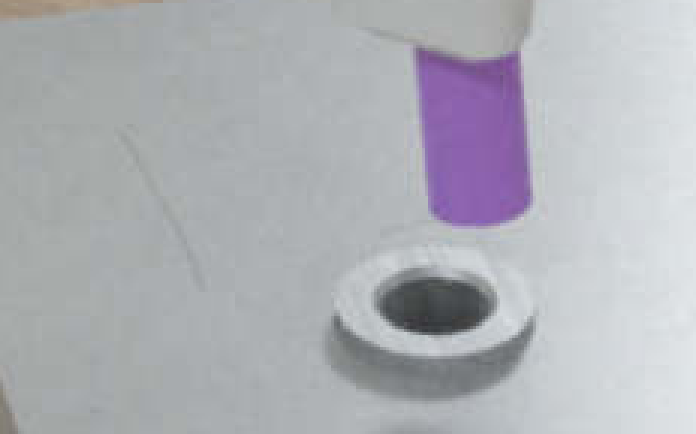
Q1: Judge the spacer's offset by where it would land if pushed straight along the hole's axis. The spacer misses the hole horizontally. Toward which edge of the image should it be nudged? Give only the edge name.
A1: left
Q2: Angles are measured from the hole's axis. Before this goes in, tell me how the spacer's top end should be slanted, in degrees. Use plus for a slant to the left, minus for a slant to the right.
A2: -5.4°
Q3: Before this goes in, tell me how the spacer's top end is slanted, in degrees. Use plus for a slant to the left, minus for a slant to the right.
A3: +5.4°
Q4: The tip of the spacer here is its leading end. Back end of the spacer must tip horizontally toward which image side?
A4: Right
